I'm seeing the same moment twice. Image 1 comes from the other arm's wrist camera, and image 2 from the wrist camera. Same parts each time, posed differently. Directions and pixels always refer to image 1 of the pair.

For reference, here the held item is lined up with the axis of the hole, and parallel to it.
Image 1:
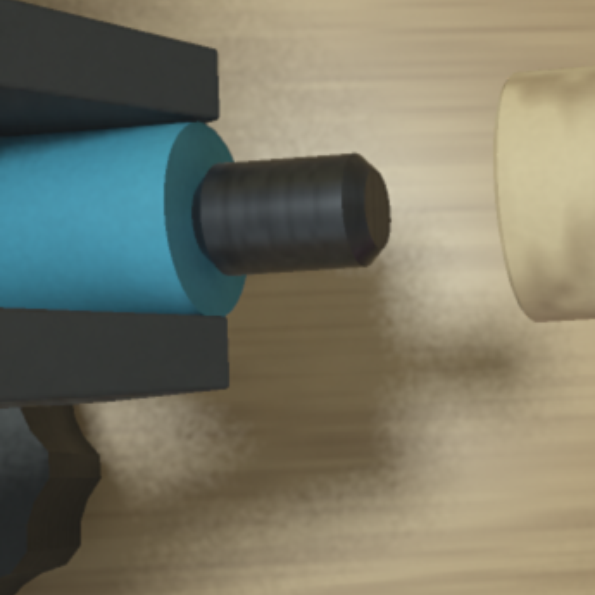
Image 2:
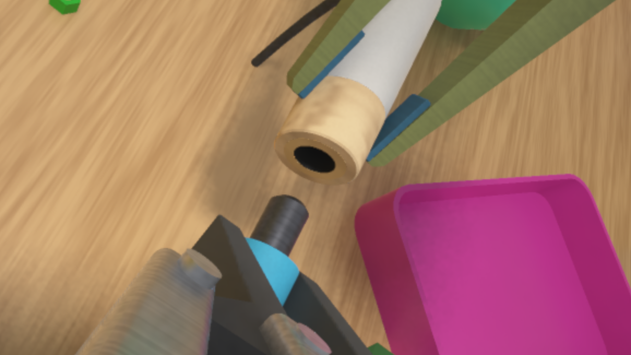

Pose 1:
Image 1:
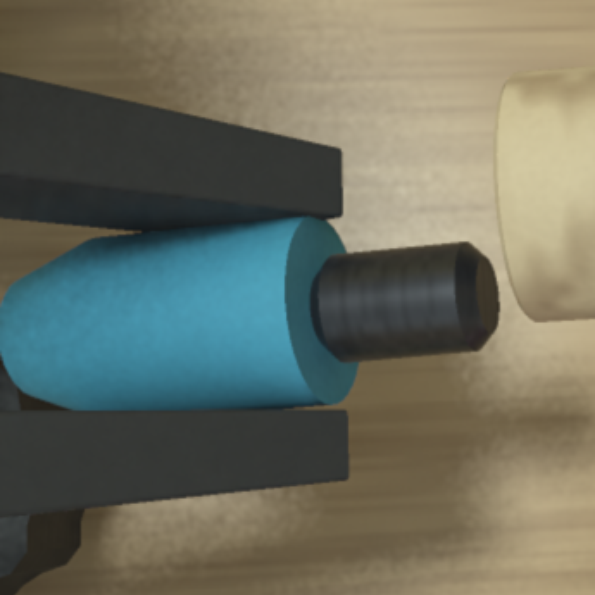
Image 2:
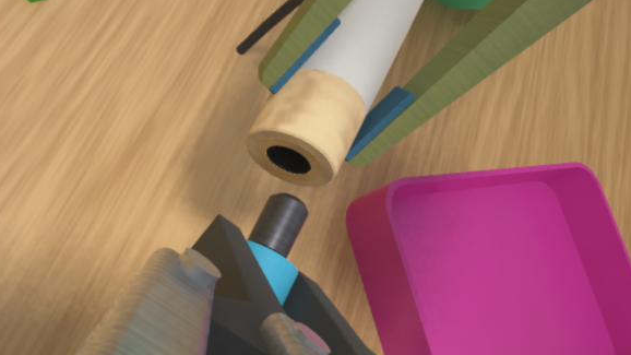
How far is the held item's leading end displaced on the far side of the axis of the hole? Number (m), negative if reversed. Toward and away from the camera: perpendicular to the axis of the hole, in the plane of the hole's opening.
0.0038
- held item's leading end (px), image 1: (488, 295)
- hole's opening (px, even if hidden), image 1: (524, 198)
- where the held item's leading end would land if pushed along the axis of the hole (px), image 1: (542, 291)
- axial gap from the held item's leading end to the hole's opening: 0.0045 m

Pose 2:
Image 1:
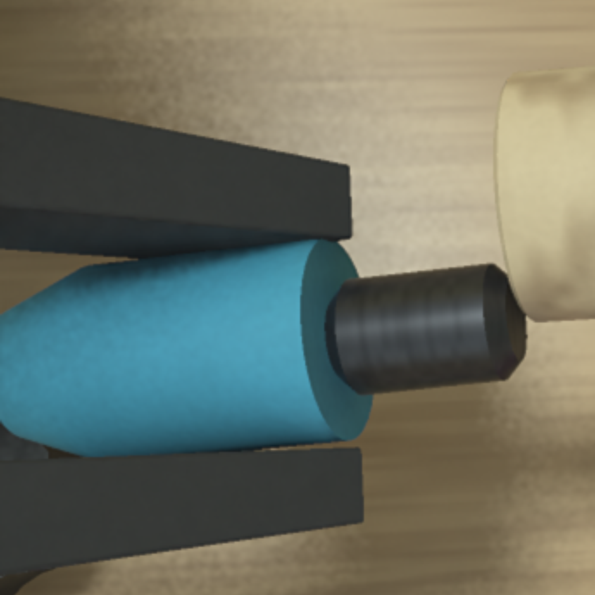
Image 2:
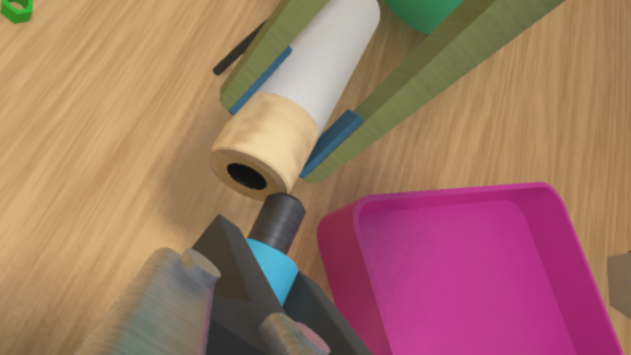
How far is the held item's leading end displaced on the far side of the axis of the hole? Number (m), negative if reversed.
-0.0045
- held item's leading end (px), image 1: (516, 320)
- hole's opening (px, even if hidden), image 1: (524, 198)
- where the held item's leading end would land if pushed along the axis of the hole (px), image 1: (520, 319)
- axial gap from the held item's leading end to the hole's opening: 0.0003 m

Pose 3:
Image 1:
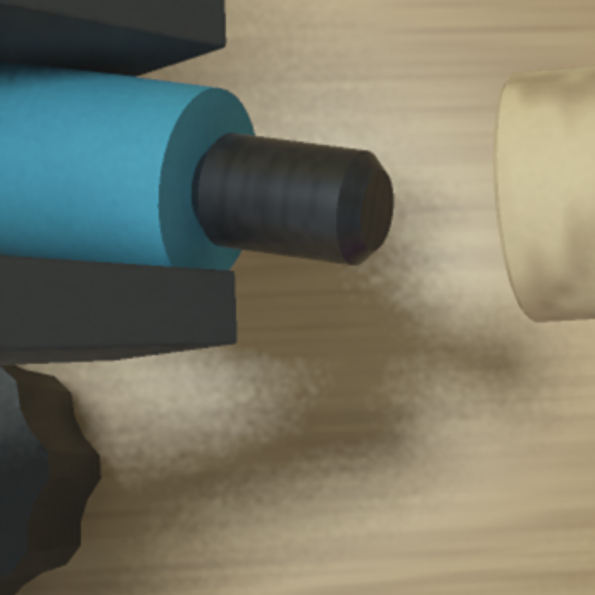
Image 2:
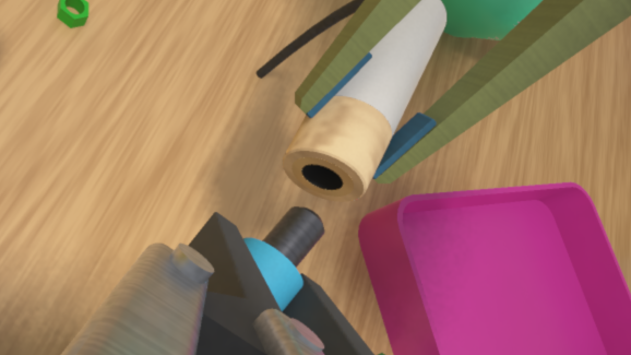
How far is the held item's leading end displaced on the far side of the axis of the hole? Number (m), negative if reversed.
-0.0025
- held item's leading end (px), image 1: (377, 210)
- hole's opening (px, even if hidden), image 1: (524, 198)
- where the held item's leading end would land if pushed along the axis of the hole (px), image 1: (517, 200)
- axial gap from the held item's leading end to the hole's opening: 0.0111 m

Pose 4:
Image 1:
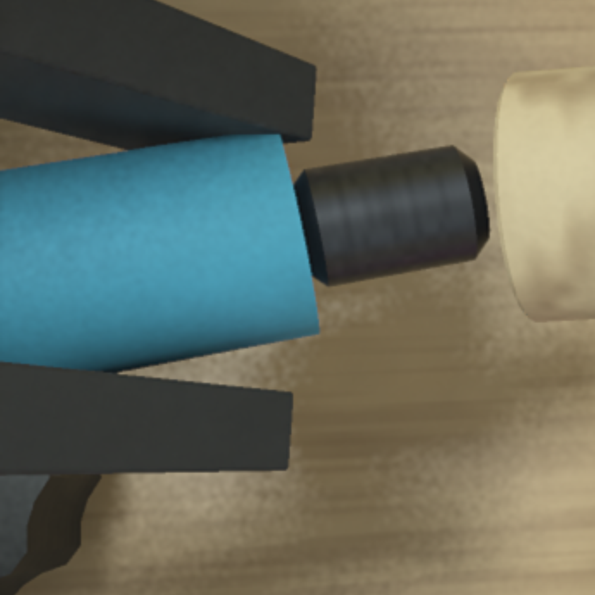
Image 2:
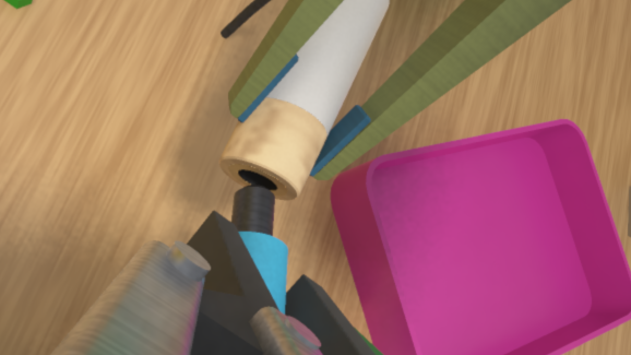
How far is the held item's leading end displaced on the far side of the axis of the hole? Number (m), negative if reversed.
-0.0014
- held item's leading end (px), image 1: (480, 199)
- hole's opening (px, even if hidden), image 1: (524, 198)
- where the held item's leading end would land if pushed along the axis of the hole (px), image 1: (520, 197)
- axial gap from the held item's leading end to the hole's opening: 0.0032 m
